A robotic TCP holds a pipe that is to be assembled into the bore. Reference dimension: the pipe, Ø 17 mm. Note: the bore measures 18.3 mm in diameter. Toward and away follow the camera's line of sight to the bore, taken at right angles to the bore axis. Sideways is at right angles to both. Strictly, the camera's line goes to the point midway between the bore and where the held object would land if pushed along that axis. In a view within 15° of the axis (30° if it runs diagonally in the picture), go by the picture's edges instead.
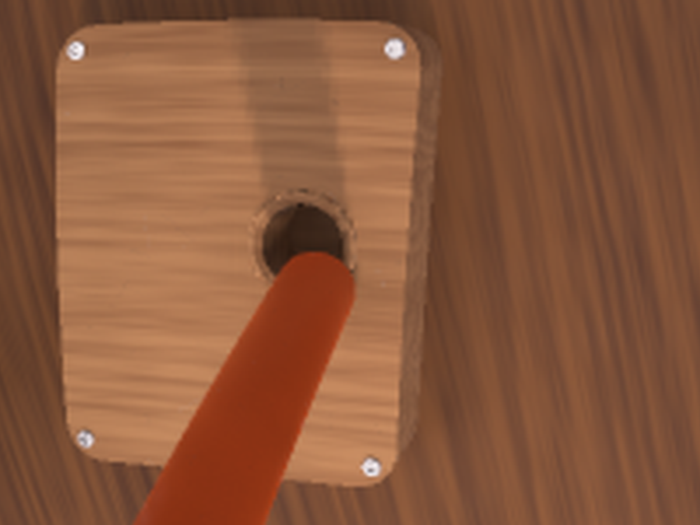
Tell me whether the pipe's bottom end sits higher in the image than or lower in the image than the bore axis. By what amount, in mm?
9.6 mm lower
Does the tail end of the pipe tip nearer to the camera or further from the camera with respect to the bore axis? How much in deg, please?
0°
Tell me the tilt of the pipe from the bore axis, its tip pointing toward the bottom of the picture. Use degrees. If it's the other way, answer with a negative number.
-11
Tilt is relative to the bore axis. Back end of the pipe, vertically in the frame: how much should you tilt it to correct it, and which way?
11°, up
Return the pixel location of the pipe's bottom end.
[315, 289]
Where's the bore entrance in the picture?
[299, 247]
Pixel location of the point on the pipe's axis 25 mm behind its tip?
[290, 339]
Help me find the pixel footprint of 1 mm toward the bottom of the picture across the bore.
4.7
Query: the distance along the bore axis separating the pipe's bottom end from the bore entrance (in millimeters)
3.5
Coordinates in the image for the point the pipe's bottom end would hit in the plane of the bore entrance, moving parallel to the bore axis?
[320, 286]
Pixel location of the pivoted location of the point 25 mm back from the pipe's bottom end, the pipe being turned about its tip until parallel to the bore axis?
[275, 317]
